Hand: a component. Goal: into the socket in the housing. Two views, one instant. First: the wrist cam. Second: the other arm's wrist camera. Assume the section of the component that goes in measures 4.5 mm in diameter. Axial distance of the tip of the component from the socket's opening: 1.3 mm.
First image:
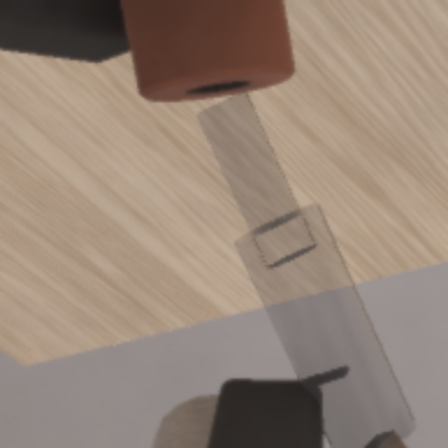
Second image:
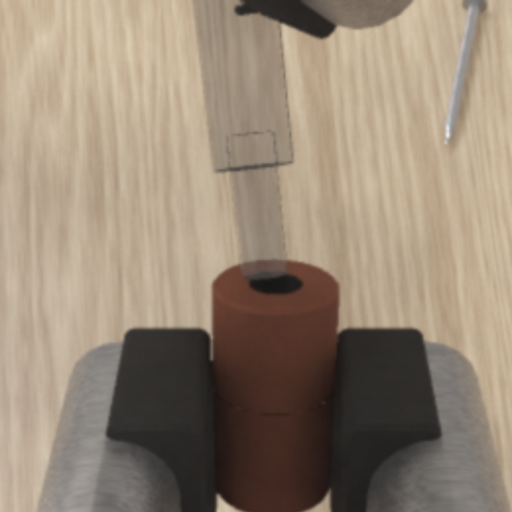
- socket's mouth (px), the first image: (218, 87)
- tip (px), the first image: (221, 102)
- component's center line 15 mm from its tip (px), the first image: (301, 277)
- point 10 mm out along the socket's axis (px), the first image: (241, 215)
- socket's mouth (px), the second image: (275, 283)
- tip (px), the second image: (265, 275)
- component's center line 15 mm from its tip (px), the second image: (247, 112)
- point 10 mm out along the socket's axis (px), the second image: (277, 183)
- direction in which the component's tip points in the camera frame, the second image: [0.11, 0.94, 0.32]
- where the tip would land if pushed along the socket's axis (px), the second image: (265, 287)
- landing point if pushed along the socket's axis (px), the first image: (218, 85)
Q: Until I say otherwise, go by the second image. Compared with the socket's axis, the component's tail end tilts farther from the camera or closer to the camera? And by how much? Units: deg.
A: 15 degrees farther
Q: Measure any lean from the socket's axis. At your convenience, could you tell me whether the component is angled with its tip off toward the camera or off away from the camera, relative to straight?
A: Toward
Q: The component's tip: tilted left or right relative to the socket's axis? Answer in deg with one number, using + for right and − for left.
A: 7
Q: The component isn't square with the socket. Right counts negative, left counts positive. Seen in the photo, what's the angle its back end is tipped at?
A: 7°
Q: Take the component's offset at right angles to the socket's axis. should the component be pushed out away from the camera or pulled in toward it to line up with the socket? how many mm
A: pushed out away from the camera, 1.0 mm
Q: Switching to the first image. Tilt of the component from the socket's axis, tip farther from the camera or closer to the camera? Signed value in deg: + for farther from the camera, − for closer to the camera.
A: -6
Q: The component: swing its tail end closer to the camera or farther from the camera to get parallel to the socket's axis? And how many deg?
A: 6 degrees closer
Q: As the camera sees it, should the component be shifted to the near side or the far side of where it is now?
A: the far side
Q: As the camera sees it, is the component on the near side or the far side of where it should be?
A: the near side
